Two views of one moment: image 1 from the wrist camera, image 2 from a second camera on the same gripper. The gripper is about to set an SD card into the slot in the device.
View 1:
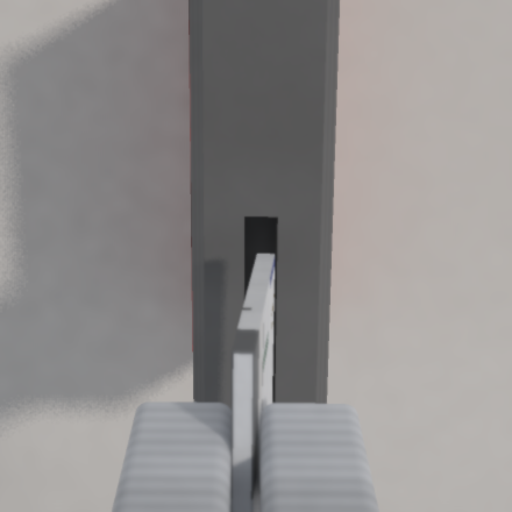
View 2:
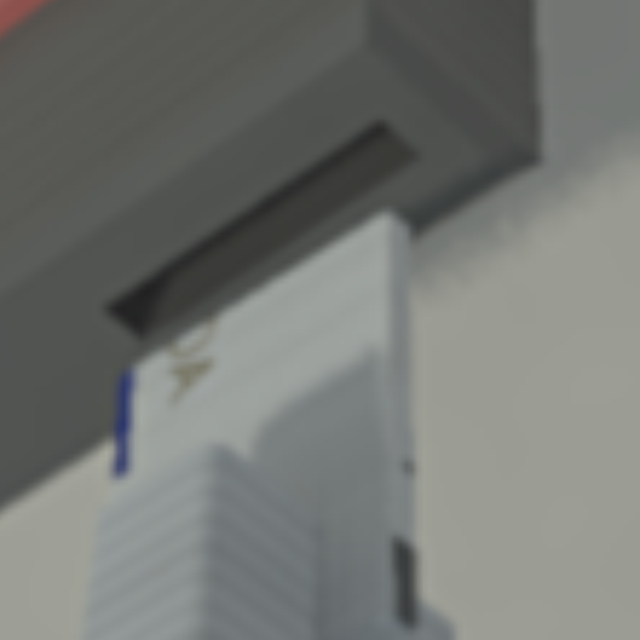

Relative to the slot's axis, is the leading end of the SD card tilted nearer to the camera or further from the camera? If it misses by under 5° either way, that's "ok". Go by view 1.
ok
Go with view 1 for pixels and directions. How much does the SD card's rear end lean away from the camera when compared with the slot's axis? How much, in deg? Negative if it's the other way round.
-2
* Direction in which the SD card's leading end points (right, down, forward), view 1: [0.08, -0.25, 0.96]
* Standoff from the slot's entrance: 8 mm
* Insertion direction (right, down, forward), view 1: [0.01, -0.29, 0.96]
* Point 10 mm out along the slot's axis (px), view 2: (250, 333)
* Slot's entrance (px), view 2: (258, 234)
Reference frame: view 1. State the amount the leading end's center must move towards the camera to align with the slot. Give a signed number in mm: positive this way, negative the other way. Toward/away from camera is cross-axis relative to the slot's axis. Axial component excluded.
1
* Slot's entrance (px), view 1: (260, 312)
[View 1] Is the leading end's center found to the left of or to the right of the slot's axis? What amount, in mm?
0 mm
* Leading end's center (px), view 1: (264, 347)
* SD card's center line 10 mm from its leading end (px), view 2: (257, 417)
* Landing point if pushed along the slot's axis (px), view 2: (266, 221)
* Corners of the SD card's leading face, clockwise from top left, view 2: (120, 374), (387, 209), (408, 226), (142, 390)
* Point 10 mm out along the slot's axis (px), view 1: (260, 343)
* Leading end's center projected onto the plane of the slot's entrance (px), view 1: (263, 321)
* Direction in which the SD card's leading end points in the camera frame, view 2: [-0.02, -0.69, 0.72]
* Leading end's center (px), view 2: (260, 302)
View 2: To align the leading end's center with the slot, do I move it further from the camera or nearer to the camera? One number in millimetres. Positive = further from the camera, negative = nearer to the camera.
1
